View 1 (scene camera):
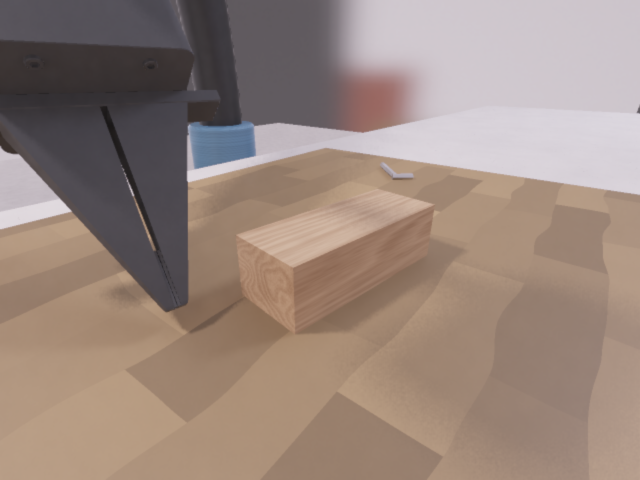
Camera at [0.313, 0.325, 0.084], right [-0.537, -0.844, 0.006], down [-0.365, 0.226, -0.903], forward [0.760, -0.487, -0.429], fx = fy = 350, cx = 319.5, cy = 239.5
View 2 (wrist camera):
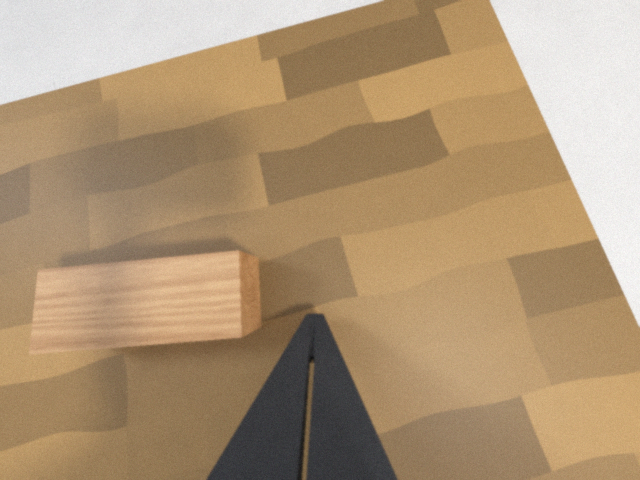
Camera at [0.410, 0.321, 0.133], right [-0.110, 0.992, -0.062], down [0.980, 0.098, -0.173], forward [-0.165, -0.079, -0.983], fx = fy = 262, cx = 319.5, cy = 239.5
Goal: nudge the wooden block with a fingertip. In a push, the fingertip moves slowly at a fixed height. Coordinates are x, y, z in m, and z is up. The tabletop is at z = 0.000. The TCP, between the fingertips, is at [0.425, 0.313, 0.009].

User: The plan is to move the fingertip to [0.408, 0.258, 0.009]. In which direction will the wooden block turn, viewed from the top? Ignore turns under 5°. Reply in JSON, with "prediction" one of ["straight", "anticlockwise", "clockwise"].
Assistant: {"prediction": "anticlockwise"}

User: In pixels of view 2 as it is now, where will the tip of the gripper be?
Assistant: [206, 267]

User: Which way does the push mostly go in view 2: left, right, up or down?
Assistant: left

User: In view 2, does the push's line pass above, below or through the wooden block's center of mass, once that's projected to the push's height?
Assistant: Above it

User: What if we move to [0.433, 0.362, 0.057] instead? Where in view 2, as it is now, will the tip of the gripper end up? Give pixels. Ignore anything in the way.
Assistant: [485, 394]

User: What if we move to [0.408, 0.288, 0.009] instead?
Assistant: [267, 274]

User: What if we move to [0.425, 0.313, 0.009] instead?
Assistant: [316, 316]
